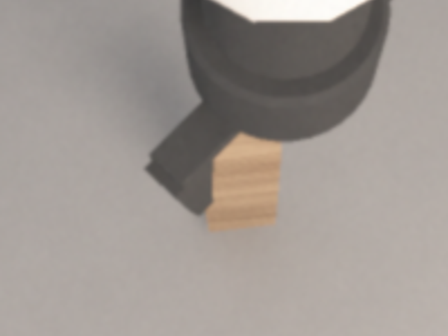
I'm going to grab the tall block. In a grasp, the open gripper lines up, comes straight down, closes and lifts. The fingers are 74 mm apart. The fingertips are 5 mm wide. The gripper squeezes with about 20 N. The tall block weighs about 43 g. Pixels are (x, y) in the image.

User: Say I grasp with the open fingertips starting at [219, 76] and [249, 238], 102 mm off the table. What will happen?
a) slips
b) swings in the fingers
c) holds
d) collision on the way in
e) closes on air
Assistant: c
